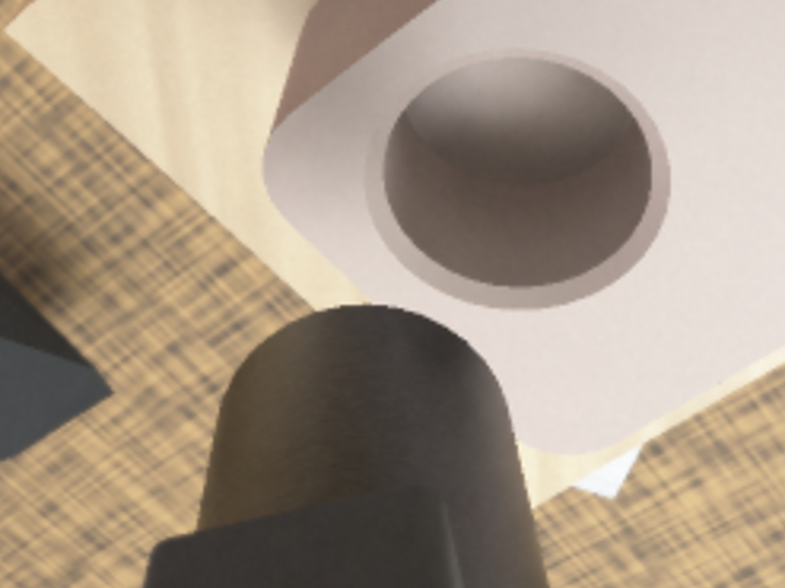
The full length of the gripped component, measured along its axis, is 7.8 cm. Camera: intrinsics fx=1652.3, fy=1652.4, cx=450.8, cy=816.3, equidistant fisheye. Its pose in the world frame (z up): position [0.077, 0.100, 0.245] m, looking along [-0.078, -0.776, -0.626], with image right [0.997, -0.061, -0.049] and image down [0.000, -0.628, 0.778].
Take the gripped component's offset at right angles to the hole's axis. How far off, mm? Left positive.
13.5 mm

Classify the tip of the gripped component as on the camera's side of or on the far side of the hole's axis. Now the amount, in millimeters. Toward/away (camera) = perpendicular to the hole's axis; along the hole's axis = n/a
Far side, 9.6 mm

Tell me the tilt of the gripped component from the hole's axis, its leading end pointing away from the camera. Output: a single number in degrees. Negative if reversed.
16

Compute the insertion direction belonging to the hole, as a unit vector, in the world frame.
[0.00, 0.00, -1.00]

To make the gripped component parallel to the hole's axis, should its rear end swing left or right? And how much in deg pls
Left, 5°

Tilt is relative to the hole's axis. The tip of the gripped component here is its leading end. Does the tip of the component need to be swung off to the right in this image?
Yes.

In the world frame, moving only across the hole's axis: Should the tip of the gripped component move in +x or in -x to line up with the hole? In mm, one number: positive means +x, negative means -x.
14.8

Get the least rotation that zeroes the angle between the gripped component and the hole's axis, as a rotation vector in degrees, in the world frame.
[15, -7, 0]

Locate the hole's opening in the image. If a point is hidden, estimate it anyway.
[517, 185]

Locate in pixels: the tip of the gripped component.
[363, 437]

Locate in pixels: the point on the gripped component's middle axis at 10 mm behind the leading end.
[364, 478]

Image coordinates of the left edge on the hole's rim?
[381, 172]

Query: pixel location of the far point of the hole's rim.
[503, 295]

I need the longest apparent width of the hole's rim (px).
271 px

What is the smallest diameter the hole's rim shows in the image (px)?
230 px

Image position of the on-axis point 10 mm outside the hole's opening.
[515, 229]

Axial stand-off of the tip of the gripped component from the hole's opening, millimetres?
36.9 mm

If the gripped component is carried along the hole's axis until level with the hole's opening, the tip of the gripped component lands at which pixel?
[392, 244]

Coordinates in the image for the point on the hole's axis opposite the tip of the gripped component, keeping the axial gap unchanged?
[510, 372]

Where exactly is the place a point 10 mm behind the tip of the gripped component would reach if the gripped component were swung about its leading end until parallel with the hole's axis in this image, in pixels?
[354, 502]
